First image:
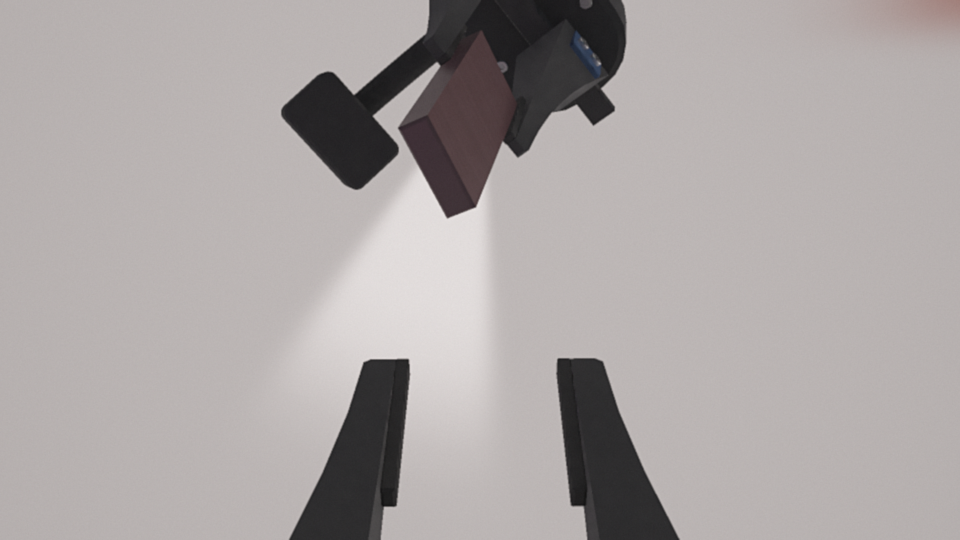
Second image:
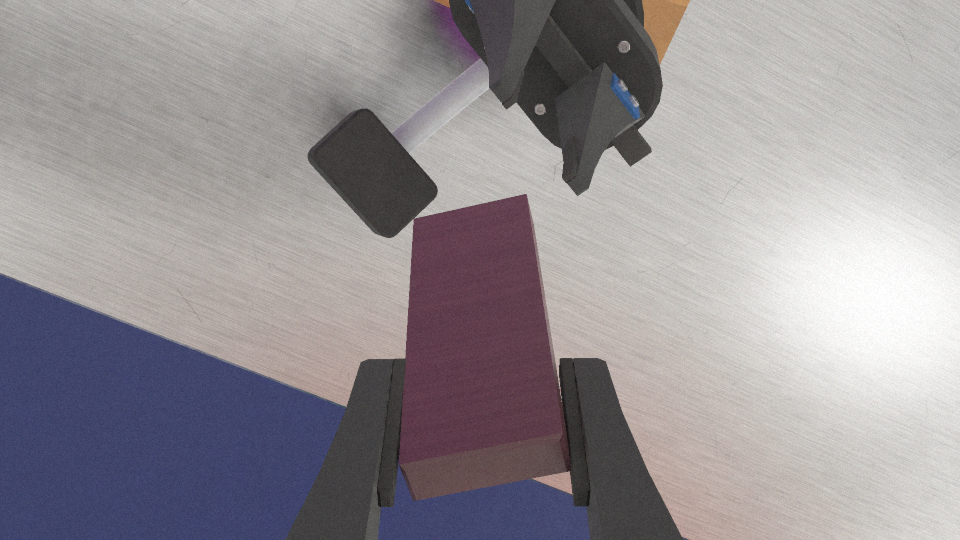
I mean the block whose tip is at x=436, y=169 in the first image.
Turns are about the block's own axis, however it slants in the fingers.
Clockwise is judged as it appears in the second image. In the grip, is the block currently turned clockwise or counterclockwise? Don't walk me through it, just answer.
counterclockwise
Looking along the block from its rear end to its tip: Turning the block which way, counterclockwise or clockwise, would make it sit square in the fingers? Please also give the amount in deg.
clockwise, 13°
